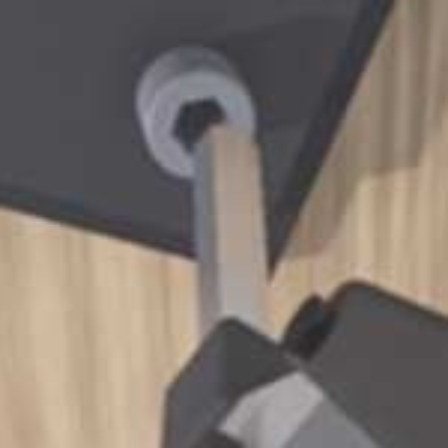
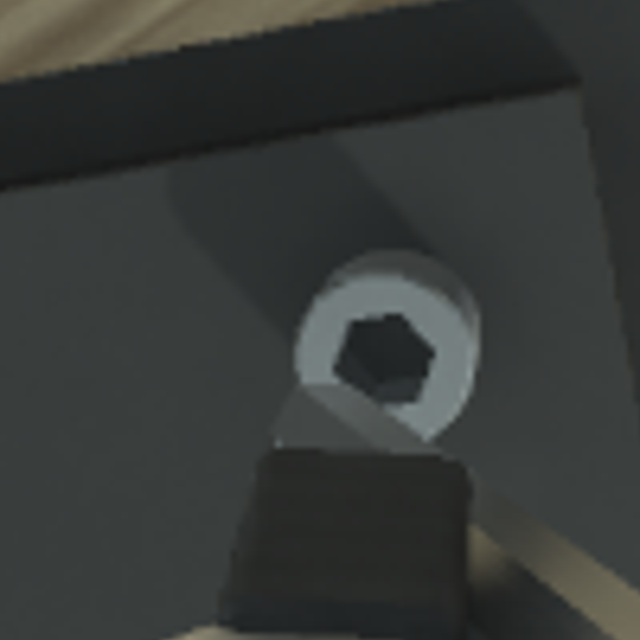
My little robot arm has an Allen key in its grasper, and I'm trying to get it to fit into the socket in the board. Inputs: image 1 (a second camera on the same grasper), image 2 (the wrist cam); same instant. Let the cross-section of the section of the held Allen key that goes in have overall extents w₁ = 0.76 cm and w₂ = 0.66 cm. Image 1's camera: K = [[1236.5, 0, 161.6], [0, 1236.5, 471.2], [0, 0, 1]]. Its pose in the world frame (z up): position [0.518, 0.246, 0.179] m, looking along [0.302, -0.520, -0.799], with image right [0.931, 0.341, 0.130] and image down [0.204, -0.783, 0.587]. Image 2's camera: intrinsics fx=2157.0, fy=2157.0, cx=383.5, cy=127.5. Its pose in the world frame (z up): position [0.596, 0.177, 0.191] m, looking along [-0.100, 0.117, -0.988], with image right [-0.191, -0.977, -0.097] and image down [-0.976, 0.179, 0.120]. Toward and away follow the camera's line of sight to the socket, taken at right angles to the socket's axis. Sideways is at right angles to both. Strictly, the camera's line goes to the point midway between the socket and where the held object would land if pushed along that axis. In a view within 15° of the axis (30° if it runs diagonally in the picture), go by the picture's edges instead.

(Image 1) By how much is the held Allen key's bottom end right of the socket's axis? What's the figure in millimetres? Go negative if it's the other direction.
+1.7
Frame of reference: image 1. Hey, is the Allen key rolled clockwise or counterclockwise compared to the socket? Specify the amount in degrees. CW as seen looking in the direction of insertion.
clockwise, 13°
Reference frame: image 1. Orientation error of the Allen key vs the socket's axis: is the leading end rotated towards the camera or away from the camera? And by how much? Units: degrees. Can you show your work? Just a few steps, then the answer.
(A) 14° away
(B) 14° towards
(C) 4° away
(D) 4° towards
Leading end at [225, 146]
20 mm back along its center line: [232, 271]
If it were straight, that would be at [258, 219]
The difference has a component of 41.7 px away from the camera
At about 8.44 px/mm, that's 41.7 / 8.44 = 4.9 mm
Its tail end leans asin(4.9 / 20) = 14° that way, so its leading end points towards the camera
=> B
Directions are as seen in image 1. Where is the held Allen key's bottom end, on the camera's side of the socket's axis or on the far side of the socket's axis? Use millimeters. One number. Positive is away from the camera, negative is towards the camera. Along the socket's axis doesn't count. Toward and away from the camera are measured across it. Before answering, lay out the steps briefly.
Image 1: leading end at [225, 146], socket at [201, 126]
Image 2: leading end at [320, 428], socket at [383, 361]
Let g be the gap along the axis, d the offset away from image 1's camera, and s the offset to the right in image 1
s ≈ 1.7 mm
In image 1 it looks 3.1 mm out along the axis: 0.39 g + 0.92 d - 0.01 s = 3.1
In image 2 it looks 6.1 mm out along the axis: 0.25 g - 0.95 d - 0.2 s = 6.1
Solving: g = 14.8 mm, d = -2.9 mm
=> -2.9
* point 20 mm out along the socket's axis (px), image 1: [228, 190]
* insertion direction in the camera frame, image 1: [-0.13, -0.59, 0.80]
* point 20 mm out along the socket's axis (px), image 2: [355, 427]
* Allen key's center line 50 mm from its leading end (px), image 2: [542, 618]
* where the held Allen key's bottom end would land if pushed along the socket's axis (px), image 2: [344, 378]
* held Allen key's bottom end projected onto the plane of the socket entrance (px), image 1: [204, 101]
